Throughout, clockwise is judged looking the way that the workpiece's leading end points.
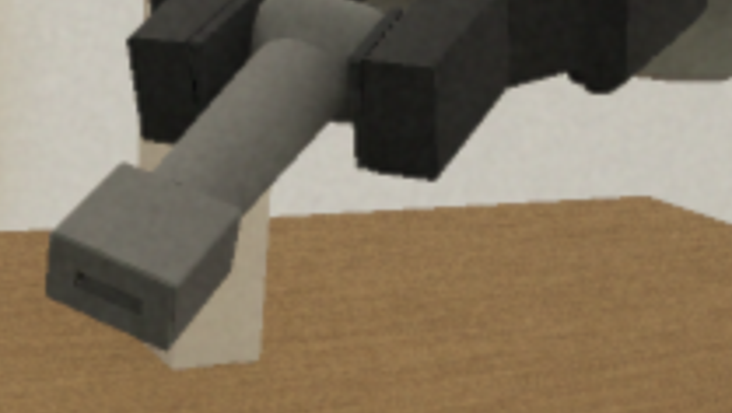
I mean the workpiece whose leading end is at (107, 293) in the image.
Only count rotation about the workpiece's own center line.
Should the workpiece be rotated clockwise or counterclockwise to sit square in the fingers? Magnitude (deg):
clockwise, 16°
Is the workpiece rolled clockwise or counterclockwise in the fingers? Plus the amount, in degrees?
counterclockwise, 16°
